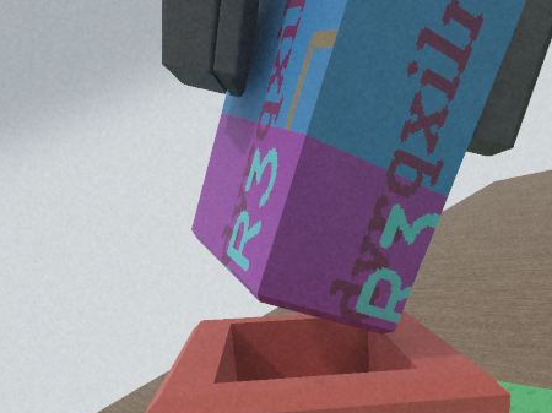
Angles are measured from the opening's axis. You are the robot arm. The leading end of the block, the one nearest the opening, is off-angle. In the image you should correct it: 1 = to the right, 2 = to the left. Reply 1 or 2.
1
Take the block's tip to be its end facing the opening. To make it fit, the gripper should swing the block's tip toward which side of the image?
Right
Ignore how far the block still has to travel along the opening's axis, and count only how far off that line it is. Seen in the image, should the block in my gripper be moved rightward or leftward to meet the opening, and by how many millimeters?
Rightward, 2.6 mm
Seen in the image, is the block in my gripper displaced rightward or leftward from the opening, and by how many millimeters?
Leftward, 2.6 mm
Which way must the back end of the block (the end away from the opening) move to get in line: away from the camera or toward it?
Away from the camera
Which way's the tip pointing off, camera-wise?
Away from the camera.
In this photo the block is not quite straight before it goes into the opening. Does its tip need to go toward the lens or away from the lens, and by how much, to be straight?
Toward the lens, 3°
